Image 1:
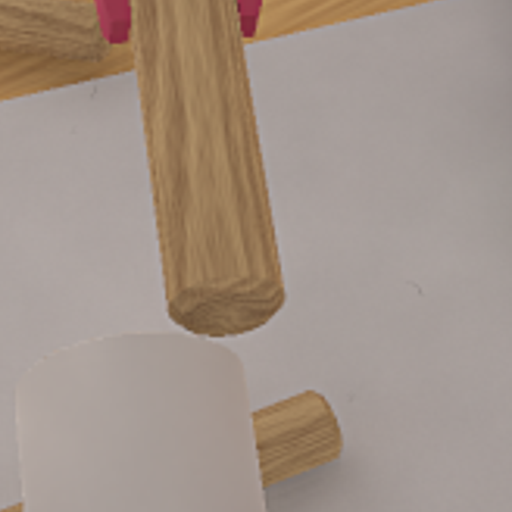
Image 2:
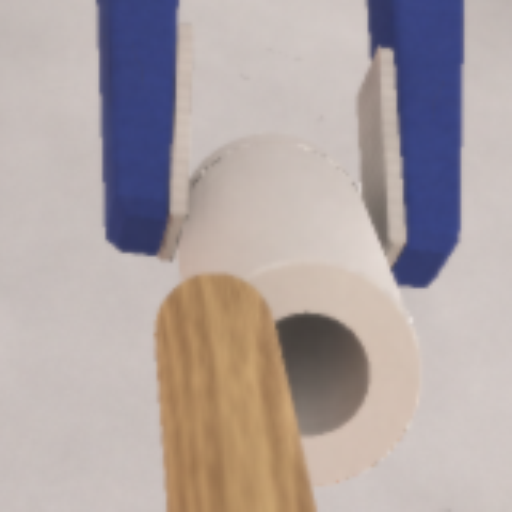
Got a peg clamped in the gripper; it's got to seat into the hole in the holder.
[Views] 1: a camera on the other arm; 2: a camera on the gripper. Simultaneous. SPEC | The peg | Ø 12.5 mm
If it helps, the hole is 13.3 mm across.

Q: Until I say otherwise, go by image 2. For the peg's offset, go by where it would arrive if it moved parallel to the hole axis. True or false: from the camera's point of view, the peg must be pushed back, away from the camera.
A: True
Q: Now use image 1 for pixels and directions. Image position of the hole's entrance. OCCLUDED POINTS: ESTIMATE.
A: (129, 383)
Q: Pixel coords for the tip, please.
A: (228, 314)
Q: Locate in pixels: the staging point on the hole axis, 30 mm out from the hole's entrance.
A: (101, 147)
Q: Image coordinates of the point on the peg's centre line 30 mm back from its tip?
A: (193, 80)
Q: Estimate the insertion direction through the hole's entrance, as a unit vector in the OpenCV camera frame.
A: [0.11, 0.87, -0.48]
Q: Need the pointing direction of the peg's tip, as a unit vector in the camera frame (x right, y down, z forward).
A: [0.11, 0.87, -0.48]
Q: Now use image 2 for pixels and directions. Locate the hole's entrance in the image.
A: (307, 374)
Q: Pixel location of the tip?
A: (213, 326)
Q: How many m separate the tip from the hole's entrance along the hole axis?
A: 0.0038 m
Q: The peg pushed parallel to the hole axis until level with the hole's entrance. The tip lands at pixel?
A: (210, 307)
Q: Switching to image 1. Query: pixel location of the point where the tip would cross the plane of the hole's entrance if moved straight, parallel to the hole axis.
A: (233, 346)
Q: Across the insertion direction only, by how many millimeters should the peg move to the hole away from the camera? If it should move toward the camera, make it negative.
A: +5.5 mm
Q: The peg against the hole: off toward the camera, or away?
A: toward the camera
